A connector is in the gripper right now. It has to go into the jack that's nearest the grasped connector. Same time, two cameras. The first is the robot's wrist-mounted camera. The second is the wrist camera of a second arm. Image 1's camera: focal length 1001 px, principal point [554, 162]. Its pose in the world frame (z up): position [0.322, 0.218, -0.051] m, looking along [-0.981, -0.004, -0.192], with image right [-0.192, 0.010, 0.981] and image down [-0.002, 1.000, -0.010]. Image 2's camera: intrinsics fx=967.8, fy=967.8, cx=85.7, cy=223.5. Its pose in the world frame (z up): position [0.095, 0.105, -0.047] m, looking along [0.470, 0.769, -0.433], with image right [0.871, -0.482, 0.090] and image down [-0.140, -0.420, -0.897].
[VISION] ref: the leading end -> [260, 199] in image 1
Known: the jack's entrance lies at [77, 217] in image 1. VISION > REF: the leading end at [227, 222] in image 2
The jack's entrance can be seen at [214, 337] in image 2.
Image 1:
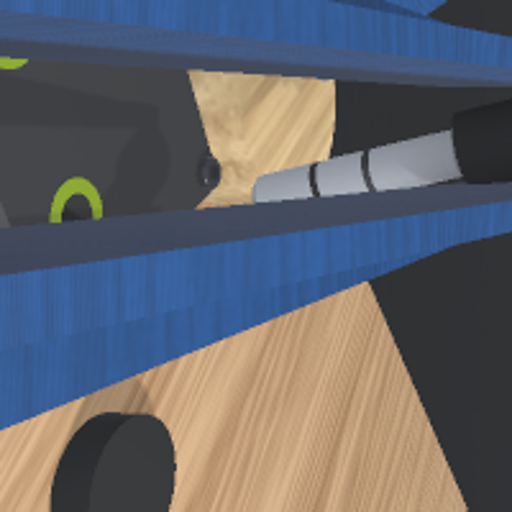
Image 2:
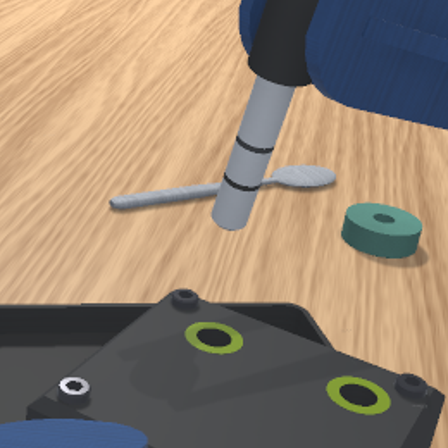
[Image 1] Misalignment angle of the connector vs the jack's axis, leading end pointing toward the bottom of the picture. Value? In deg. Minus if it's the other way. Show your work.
Leading end at [260, 199]
30 mm back along its center line: [465, 151]
If it were straight, that would be at [471, 198]
The difference has a component of 47.4 px toward the top of the picture
At about 7.6 px/mm, that's 47.4 / 7.6 = 6.2 mm
Its tail end leans asin(6.2 / 30) = 12° that way, so its leading end points toward the bottom of the picture
Answer: 12
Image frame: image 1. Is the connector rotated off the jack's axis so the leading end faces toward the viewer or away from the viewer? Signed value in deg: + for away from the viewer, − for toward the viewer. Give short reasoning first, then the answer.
If it were straight, the connector would be seen about 63° from end-on
It's seen about 63° from end-on
Its tail end leans 63 - 63 = 0°
Answer: 0
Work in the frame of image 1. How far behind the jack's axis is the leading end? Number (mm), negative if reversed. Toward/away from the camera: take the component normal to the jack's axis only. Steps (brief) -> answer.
Image 1: leading end at [260, 199], jack at [77, 217]
Image 2: leading end at [227, 222], jack at [214, 337]
Let g be the gap along the axis, d the offset away from image 1's camera, and s the offset downward in image 1
s ≈ -2.4 mm
In image 1 it looks 22.6 mm out along the axis: 0.8 g + 0.6 d + 0.01 s = 22.6
In image 2 it looks 19.8 mm out along the axis: 0.85 g - 0.32 d + 0.41 s = 19.8
Solving: g = 25.7 mm, d = 3.4 mm
Answer: 3.4
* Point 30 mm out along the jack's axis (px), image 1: [278, 217]
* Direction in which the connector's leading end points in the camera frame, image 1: [-0.96, 0.22, 0.19]
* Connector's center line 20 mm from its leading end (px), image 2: [261, 124]
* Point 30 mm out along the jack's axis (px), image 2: [239, 192]
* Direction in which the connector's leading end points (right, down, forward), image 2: [-0.19, 0.79, 0.58]
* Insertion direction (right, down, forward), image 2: [-0.09, 0.90, 0.43]
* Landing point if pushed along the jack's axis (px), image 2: [206, 347]
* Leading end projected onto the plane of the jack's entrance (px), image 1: [93, 199]
